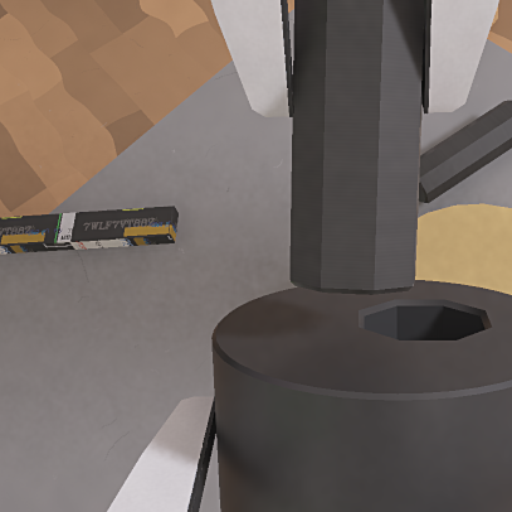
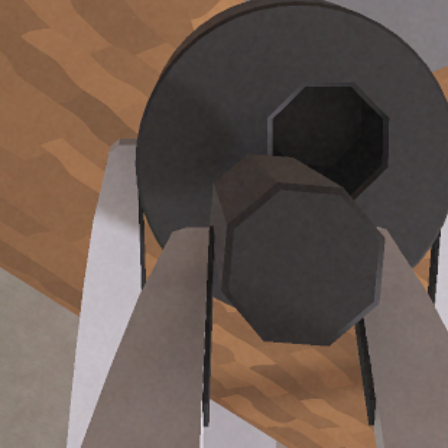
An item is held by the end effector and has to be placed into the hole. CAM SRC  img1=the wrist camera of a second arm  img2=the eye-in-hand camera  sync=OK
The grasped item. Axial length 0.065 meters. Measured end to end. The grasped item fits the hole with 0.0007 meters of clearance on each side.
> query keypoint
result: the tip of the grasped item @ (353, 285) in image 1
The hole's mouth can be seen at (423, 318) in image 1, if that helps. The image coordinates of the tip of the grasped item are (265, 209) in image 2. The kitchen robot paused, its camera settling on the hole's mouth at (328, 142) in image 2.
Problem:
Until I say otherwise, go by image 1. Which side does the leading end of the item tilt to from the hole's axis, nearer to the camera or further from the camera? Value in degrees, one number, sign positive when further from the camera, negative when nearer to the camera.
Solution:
-7
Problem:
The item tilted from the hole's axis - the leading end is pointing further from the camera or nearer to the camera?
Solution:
nearer
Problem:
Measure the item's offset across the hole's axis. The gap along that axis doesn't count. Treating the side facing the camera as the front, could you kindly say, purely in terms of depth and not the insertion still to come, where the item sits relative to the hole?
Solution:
In front of it
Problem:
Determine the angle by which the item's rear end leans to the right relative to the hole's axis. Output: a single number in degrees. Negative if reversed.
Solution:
2
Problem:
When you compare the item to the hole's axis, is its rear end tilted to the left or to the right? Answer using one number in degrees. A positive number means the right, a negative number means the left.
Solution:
2
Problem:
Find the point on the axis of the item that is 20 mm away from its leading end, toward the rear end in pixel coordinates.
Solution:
(357, 165)
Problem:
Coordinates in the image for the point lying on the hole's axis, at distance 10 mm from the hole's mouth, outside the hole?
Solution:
(424, 265)
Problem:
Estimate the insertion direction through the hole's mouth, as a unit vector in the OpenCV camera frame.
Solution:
[0.00, 0.96, 0.29]
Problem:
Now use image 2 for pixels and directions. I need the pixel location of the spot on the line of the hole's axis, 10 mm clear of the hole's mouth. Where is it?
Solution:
(333, 151)
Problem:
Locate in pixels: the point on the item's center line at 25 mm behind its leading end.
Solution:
(276, 225)
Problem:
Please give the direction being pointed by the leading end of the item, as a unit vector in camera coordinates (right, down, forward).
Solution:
[-0.05, -0.01, 1.00]
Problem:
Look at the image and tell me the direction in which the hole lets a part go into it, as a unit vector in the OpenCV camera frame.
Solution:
[-0.02, -0.13, 0.99]
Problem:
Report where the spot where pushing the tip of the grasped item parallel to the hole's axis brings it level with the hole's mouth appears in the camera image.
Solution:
(263, 197)
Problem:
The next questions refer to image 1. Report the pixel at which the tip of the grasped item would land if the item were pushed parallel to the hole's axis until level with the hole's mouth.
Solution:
(353, 338)
